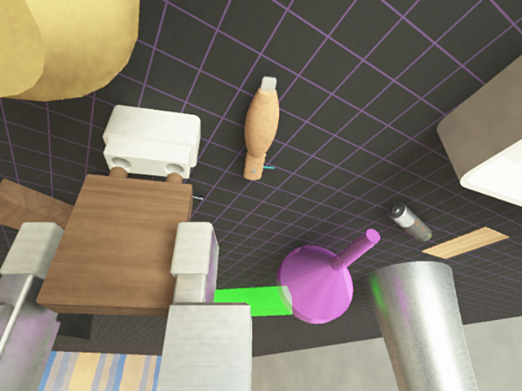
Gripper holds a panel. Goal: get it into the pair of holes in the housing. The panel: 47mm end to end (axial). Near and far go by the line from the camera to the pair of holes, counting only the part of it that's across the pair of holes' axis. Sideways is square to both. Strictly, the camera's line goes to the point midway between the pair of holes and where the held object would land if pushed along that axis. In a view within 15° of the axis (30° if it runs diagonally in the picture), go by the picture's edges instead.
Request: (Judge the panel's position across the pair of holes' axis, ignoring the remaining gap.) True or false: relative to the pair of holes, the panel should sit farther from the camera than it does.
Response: True
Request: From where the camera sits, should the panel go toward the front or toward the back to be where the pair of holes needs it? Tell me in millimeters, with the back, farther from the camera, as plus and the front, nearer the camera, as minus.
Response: +2.3 mm
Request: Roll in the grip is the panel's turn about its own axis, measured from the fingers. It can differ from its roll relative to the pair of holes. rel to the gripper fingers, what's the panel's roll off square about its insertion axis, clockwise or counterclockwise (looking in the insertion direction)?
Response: clockwise
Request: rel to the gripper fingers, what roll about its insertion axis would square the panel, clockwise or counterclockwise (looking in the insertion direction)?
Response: counterclockwise
